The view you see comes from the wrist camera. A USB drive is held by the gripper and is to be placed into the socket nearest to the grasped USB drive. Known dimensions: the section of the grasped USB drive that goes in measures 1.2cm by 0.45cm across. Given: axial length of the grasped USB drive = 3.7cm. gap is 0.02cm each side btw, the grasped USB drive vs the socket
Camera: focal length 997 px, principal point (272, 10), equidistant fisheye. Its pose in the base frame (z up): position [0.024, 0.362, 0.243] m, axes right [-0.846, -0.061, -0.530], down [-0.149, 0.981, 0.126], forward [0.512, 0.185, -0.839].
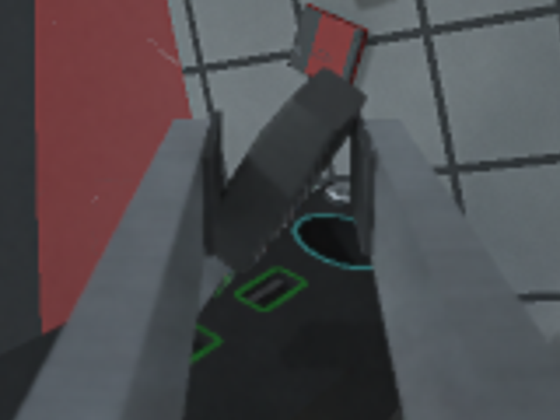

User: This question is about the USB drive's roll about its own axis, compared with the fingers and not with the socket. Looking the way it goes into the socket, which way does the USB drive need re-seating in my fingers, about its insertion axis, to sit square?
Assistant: Counterclockwise
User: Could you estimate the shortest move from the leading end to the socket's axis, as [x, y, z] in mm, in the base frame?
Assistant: [0.8, -0.1, 1.3]
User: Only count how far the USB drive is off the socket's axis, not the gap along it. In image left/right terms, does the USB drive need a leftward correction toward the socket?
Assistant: Yes
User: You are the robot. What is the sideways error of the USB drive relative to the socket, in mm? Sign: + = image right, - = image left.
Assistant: +1.3 mm
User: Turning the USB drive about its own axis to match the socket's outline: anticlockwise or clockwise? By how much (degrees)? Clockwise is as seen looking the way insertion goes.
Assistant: 12 degrees clockwise
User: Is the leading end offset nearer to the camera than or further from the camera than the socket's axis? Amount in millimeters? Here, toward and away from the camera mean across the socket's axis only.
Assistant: 0.7 mm further
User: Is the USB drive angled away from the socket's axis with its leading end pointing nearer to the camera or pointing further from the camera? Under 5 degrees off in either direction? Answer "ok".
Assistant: Further
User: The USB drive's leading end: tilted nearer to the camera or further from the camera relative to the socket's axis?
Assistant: Further
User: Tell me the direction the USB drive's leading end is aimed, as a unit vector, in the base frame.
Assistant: [0.49, 0.87, 0.01]
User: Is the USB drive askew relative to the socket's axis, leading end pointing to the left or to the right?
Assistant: Left
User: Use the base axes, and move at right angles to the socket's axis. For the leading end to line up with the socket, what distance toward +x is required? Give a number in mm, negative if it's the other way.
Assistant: 0.8
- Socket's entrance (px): (178, 348)
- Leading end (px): (201, 290)
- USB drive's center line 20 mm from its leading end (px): (267, 192)
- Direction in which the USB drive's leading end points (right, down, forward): [-0.47, 0.79, 0.41]
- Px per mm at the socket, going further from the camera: 4.0
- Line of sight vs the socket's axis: 54 degrees
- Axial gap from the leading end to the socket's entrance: 10.5 mm
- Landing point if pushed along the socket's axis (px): (188, 347)
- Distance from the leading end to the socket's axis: 1.5 mm
